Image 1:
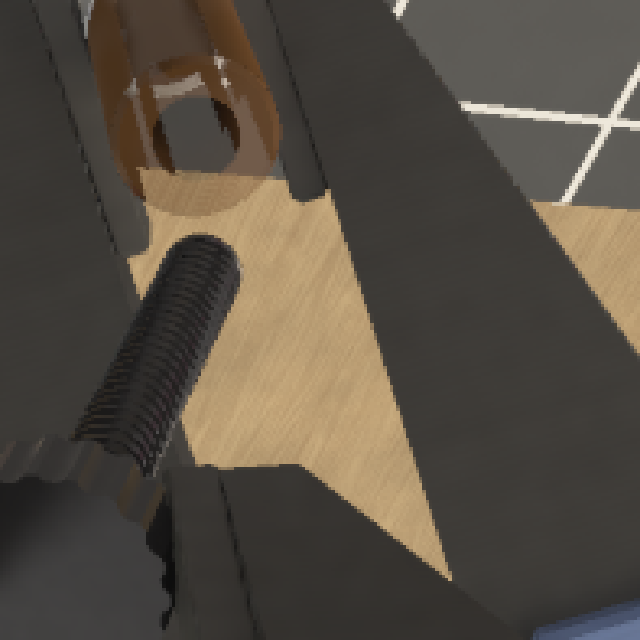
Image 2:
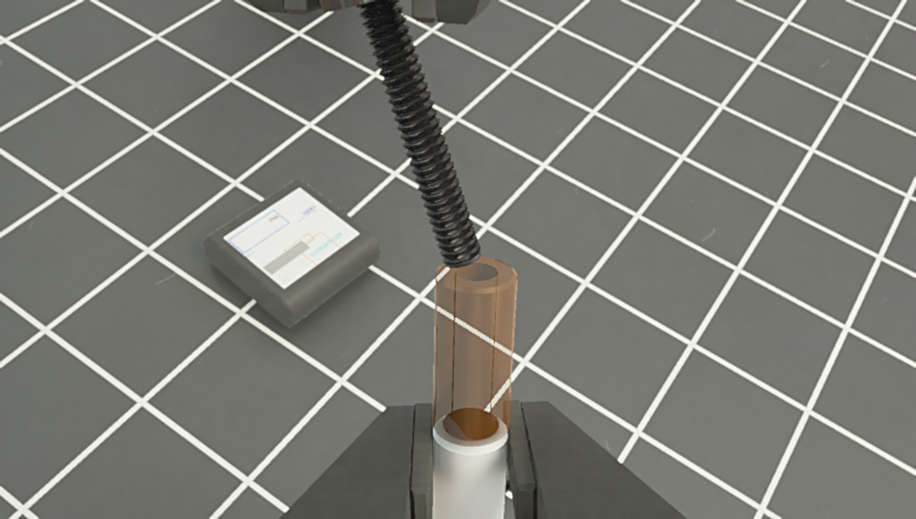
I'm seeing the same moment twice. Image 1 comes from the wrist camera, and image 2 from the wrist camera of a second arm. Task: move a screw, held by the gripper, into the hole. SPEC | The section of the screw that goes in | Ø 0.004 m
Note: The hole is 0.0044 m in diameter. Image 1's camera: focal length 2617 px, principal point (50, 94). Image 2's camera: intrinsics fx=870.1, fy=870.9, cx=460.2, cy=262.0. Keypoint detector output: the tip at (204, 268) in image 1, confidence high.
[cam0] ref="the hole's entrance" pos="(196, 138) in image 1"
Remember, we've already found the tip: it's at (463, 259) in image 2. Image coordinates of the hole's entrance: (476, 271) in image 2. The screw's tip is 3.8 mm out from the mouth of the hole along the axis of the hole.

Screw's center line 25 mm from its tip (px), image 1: (74, 532)
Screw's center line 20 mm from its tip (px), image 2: (396, 58)
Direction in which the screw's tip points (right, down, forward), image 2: [0.29, 0.87, 0.39]
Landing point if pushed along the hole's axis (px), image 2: (462, 294)
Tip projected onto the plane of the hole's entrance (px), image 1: (196, 240)
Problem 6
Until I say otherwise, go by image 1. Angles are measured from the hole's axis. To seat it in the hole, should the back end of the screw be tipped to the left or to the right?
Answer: right
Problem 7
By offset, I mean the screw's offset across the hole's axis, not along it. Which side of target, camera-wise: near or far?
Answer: Far.
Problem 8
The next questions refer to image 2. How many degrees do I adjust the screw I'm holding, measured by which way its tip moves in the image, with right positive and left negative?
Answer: -18°
